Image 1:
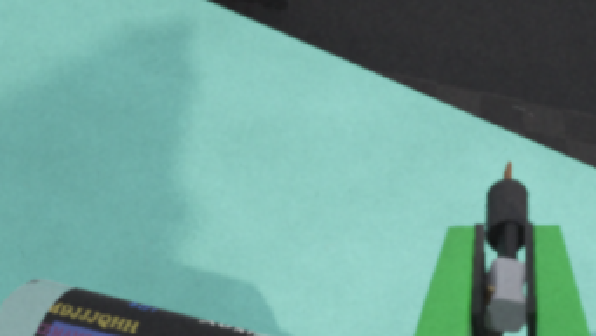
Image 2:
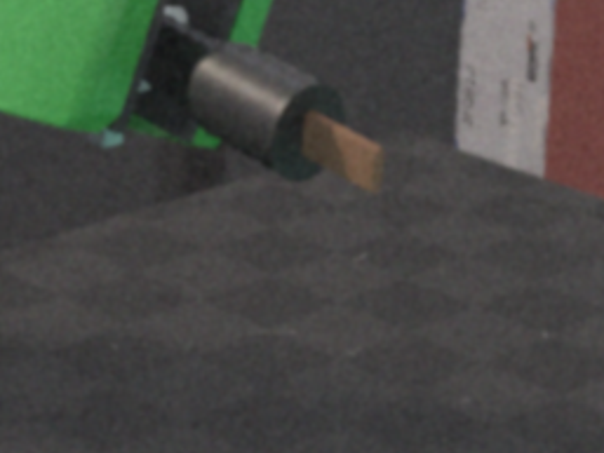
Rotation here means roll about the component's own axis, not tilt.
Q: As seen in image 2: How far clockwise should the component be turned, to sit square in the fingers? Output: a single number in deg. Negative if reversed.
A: 18
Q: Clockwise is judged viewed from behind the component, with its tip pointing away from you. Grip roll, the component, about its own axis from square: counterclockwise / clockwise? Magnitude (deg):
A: clockwise, 18 deg
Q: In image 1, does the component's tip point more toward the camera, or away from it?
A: away
